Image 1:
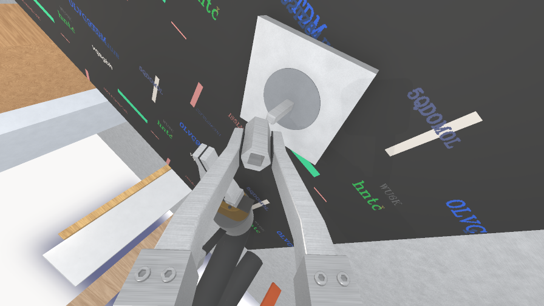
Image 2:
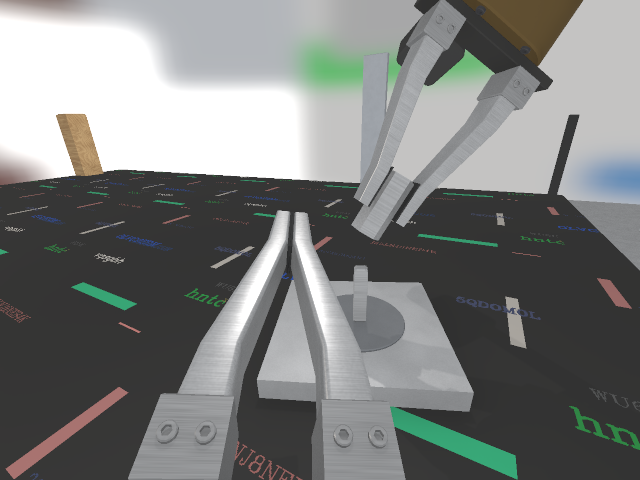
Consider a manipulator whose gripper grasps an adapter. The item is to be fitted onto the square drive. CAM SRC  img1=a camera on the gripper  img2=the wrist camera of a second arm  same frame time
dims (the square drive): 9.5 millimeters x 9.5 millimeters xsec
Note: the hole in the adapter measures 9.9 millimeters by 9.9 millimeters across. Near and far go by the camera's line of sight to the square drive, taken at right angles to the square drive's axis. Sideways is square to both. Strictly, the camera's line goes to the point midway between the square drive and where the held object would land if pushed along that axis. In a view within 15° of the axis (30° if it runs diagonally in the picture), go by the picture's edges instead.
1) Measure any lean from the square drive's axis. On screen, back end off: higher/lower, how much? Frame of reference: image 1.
Lower, 22°
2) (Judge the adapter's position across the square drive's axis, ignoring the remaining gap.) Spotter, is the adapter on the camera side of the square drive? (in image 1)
Yes
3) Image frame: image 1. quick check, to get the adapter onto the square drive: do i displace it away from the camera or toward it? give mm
away from the camera, 5.7 mm
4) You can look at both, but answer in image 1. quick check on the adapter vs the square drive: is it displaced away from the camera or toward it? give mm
toward the camera, 5.7 mm
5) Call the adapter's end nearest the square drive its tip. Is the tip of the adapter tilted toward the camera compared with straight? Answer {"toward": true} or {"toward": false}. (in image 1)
{"toward": false}
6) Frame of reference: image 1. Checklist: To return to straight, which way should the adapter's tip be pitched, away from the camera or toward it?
The tip should be pitched 24° toward the camera.
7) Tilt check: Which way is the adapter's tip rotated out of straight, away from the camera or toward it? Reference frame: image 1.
The tip is rotated 24° away from the camera.
